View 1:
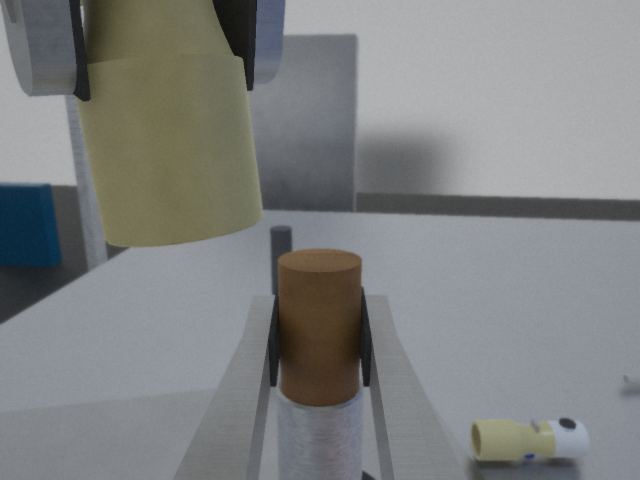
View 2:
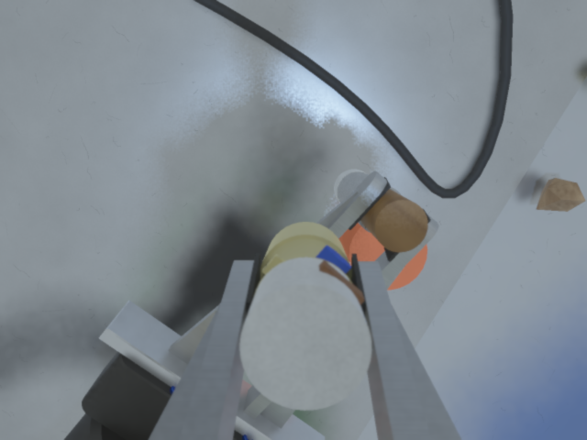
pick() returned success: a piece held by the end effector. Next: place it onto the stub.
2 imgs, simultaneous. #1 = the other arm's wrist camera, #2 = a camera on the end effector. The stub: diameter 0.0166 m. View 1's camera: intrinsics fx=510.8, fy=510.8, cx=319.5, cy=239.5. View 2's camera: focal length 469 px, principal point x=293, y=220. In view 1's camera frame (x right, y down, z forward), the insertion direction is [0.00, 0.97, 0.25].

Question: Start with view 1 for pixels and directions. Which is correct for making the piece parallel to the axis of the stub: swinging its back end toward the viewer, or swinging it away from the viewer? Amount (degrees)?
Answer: toward, 1 deg
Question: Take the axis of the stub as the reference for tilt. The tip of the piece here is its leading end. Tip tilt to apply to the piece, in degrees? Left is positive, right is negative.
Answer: +6°
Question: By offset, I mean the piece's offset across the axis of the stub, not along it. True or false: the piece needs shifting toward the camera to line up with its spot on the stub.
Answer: False
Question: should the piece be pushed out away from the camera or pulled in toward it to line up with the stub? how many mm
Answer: pushed out away from the camera, 22 mm
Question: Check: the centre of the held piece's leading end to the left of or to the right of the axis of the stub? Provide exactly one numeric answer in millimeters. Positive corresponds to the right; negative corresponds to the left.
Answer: -22
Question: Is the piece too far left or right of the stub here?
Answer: left
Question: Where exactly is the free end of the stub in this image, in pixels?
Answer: x=319, y=259
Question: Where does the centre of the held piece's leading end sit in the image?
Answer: x=187, y=227
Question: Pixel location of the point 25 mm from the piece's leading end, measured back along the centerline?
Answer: x=156, y=45
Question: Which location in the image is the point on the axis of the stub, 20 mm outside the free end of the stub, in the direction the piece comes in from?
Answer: x=319, y=157
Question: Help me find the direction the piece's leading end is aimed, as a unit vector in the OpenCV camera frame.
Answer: [0.10, 0.97, 0.24]
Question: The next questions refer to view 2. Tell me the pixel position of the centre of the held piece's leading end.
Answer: x=305, y=260
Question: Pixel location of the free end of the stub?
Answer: x=401, y=226
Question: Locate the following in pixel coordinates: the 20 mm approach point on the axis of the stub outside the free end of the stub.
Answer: x=422, y=242
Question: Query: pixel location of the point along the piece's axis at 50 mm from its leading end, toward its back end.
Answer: x=305, y=321
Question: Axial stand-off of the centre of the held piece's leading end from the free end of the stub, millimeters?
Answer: 12 mm
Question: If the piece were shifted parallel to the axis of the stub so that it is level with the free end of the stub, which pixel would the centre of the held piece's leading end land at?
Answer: x=302, y=249
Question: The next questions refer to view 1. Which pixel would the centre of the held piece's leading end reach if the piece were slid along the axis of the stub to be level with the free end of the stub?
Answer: x=192, y=305
